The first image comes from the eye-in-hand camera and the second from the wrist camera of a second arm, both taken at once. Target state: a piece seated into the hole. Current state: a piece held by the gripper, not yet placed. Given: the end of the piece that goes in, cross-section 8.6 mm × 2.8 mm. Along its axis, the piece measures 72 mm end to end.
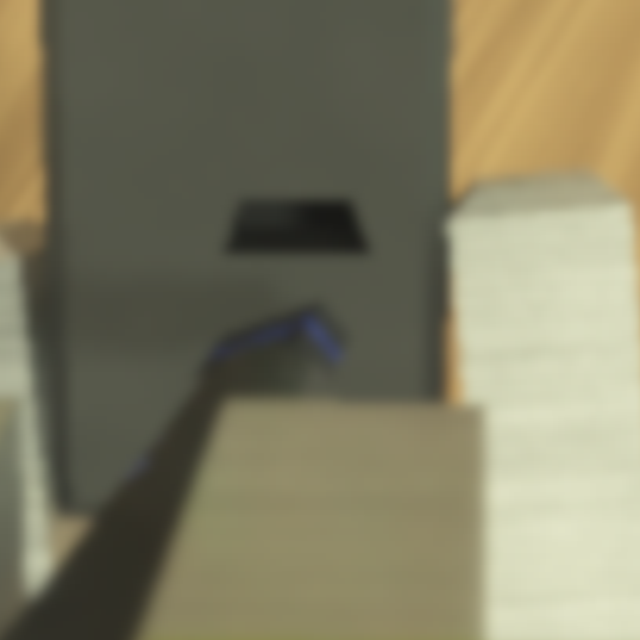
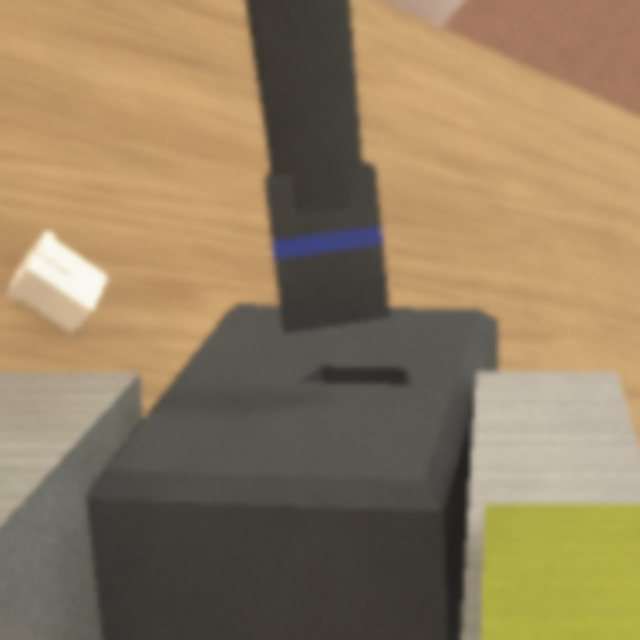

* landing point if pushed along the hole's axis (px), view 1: [288, 312]
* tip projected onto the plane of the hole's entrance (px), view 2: [339, 402]
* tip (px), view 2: [334, 320]
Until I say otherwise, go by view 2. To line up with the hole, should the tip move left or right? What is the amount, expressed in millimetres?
right, 1.8 mm
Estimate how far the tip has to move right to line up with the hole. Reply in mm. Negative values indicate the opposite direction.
1.8
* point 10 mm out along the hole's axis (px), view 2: [353, 262]
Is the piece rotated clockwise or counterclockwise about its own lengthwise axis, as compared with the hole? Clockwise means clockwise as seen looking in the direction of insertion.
counterclockwise
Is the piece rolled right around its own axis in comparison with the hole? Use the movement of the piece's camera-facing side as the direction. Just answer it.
yes
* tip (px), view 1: [280, 336]
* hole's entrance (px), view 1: [296, 227]
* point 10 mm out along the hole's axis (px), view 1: [285, 258]
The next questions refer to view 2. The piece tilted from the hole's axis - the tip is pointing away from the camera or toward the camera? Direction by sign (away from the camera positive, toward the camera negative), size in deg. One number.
-2
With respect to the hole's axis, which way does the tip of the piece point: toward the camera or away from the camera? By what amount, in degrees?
toward, 2 degrees
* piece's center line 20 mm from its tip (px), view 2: [305, 67]
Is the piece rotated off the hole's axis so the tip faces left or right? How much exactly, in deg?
right, 3 degrees
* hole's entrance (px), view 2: [359, 375]
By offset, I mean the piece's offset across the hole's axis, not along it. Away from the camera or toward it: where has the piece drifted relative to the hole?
Toward it
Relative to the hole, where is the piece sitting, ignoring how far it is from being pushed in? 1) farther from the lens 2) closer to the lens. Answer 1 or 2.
2
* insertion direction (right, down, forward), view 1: [0.04, -0.25, 0.97]
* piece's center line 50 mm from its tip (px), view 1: [139, 568]
